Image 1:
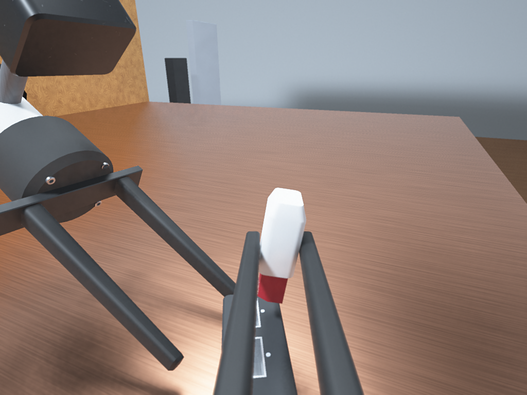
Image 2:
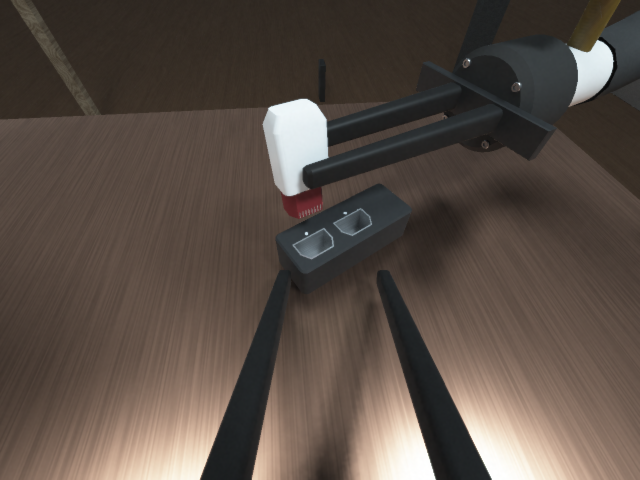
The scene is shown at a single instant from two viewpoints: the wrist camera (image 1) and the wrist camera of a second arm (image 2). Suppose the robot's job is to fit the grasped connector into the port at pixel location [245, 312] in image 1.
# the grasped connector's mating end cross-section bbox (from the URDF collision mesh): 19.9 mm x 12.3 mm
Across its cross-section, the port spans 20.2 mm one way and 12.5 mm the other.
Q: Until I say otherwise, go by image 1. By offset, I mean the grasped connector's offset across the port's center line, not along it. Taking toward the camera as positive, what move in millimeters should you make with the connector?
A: -1.4 mm
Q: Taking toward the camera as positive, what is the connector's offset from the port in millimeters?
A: 1.4 mm
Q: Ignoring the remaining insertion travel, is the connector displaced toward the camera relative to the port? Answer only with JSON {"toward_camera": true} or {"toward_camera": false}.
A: {"toward_camera": true}
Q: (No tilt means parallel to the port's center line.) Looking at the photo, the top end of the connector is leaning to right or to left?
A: right
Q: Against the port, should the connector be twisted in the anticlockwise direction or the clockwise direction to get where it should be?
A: anticlockwise
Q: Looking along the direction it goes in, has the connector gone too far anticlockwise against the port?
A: No
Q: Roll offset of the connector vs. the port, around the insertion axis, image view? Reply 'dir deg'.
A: cw 6
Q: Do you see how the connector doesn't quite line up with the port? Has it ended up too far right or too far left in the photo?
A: It's ended up too far right.
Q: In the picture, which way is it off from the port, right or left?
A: right
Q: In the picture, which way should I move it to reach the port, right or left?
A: left
